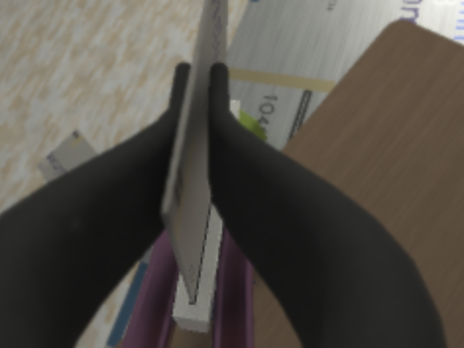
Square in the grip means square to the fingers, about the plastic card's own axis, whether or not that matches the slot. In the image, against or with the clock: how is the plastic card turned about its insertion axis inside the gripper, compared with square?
with the clock

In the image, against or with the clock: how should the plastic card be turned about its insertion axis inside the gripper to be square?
against the clock
